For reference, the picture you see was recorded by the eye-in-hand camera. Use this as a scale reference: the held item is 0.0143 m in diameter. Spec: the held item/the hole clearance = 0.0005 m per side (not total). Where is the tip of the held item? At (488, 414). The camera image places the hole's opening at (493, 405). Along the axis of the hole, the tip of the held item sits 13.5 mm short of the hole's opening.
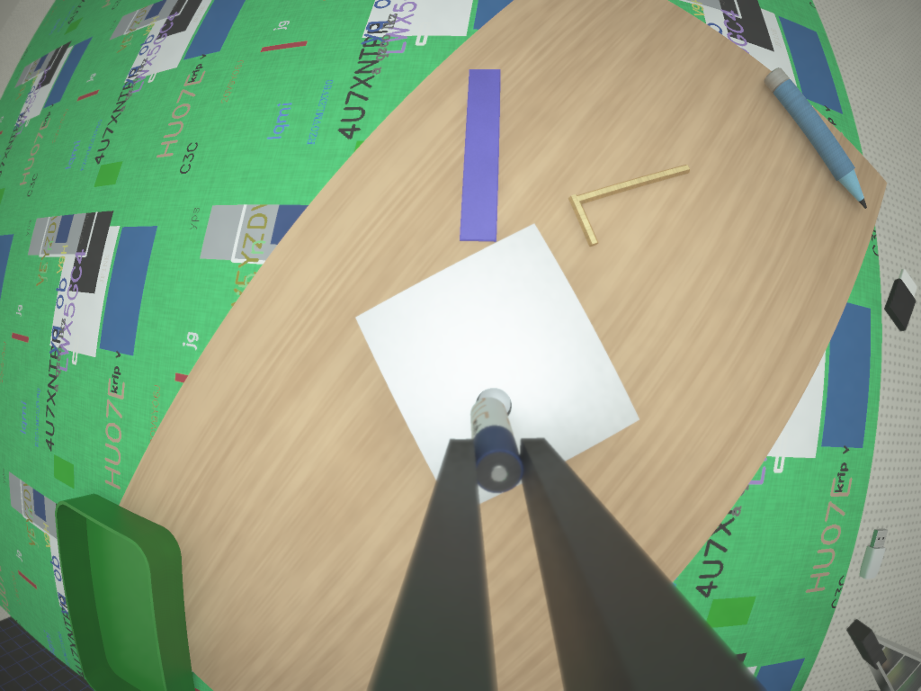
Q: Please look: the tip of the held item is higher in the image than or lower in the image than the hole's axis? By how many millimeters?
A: 3 mm lower
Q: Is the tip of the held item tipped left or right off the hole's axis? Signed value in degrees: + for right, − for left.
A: -4.9
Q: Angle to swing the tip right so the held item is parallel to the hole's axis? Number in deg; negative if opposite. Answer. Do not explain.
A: 4.9
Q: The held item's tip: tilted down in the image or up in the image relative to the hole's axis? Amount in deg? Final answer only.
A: 15.5 deg up
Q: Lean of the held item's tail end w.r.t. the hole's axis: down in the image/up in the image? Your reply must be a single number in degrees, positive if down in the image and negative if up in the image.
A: 15.5
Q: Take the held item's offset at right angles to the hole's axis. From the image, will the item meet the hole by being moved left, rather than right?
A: No
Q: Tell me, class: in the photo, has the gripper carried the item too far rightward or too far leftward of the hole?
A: It has carried it too far leftward.
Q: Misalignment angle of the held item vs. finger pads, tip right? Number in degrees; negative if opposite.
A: 0.0
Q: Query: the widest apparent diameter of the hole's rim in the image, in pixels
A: 37
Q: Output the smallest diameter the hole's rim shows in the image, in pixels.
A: 36
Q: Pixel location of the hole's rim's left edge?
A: (475, 405)
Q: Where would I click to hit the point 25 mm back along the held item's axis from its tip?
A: (492, 438)
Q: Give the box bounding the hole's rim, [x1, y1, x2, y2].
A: [475, 387, 511, 423]
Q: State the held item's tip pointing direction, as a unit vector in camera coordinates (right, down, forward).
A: [0.00, -0.19, 0.98]
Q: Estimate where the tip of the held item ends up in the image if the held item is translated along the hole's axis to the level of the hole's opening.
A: (489, 411)
